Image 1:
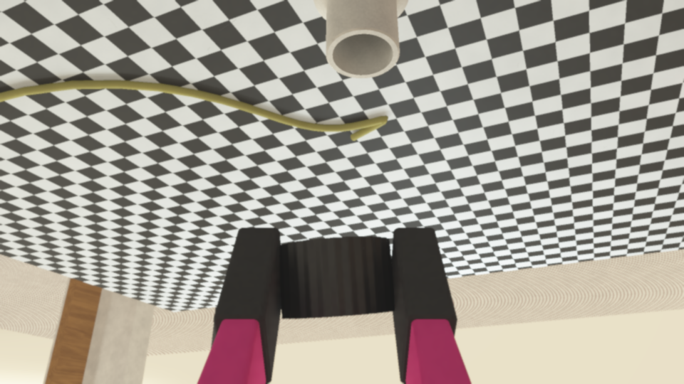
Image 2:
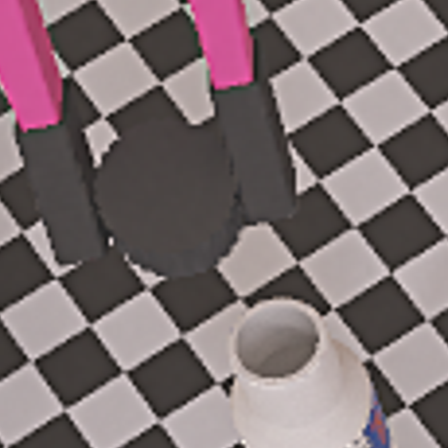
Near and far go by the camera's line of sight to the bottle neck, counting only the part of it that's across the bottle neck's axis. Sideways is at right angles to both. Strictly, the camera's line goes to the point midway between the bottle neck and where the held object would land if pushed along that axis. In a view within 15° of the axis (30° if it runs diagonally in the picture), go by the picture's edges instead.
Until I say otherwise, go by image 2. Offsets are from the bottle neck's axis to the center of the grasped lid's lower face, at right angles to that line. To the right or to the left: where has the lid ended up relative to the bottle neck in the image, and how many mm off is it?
To the left, 7.6 mm
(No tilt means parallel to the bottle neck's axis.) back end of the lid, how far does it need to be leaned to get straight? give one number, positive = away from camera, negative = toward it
+16°
